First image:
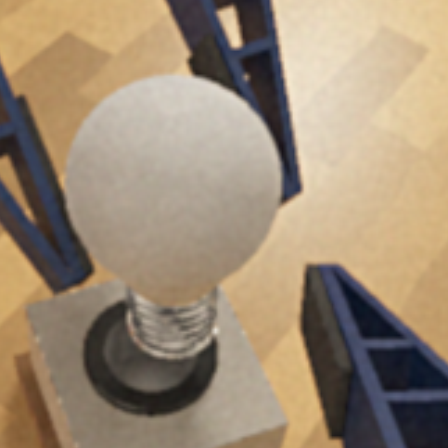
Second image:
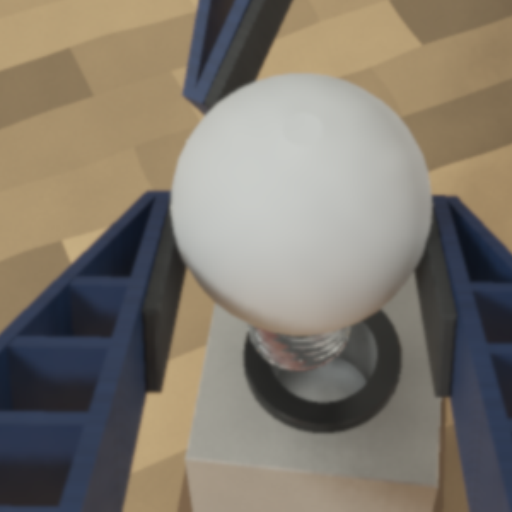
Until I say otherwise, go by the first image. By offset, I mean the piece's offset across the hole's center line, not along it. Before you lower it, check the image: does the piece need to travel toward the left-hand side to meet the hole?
Yes
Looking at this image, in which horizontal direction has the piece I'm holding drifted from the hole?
To the right.
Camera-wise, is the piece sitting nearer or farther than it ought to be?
farther
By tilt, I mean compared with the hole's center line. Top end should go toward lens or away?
toward
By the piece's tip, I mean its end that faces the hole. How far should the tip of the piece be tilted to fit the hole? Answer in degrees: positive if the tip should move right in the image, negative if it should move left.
-3°
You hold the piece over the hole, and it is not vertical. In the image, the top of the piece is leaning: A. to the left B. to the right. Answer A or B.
A
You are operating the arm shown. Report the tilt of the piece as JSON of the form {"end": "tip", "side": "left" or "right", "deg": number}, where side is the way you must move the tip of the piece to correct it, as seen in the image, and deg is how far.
{"end": "tip", "side": "left", "deg": 3}
